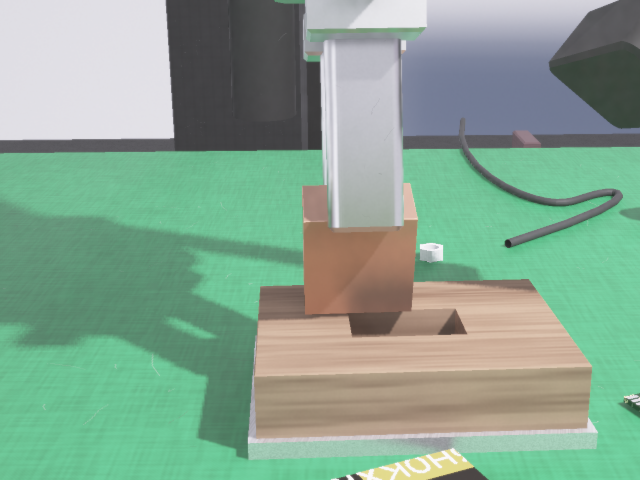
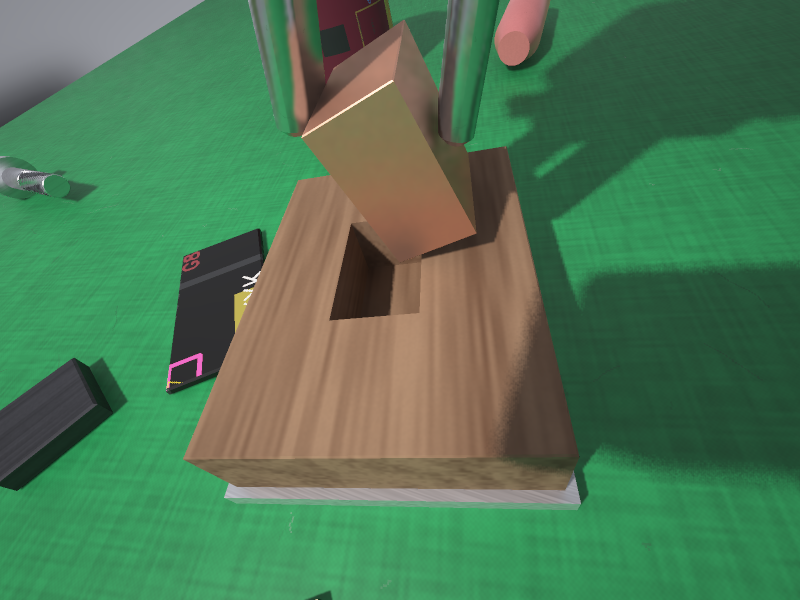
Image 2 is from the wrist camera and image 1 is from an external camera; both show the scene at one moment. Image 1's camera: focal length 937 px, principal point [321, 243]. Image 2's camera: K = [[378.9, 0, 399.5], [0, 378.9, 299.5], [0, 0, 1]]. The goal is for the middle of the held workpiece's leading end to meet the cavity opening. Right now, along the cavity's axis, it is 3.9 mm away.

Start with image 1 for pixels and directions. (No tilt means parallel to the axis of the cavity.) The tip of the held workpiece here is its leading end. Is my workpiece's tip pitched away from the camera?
Yes.

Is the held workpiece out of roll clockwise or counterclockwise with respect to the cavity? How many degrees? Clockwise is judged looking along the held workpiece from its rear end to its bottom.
0°

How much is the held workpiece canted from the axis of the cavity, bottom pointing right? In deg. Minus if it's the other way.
-2

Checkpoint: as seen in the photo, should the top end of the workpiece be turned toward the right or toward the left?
left

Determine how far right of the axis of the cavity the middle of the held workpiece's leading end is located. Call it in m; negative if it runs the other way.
-0.0145

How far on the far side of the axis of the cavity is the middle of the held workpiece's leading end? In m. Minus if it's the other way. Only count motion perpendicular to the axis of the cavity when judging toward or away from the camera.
0.0123

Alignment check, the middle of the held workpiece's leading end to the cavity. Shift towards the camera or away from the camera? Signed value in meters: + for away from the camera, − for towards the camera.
-0.0123
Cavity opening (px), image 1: [405, 322]
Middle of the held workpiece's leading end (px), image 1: [356, 293]
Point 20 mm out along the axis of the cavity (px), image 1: [406, 256]
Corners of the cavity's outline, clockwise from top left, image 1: [347, 311], [455, 308], [467, 334], [352, 337]
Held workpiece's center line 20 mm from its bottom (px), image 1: [357, 239]
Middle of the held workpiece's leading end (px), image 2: [436, 205]
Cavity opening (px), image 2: [380, 261]
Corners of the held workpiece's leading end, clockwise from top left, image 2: [407, 184], [468, 155], [477, 234], [400, 263]
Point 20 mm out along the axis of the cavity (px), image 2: [355, 188]
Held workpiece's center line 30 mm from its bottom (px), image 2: [366, 88]
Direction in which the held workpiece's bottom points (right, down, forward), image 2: [0.51, 0.58, 0.64]
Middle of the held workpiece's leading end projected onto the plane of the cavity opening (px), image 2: [438, 218]
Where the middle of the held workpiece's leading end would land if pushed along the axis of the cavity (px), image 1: [356, 306]

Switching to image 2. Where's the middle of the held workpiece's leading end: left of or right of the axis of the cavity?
Right

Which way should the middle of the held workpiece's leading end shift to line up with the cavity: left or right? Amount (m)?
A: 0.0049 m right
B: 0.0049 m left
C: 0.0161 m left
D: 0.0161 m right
C
